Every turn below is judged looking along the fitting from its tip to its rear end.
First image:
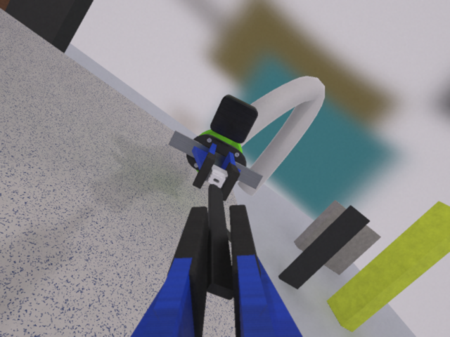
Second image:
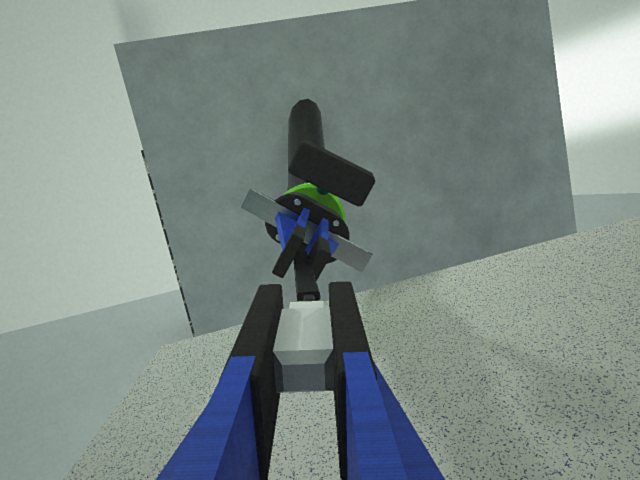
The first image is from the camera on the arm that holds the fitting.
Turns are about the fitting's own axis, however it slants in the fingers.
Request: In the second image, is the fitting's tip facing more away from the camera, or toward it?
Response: toward
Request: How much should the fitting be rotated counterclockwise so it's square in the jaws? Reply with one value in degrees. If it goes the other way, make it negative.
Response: -31
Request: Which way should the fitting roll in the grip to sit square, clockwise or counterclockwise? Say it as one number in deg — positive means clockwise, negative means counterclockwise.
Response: +31
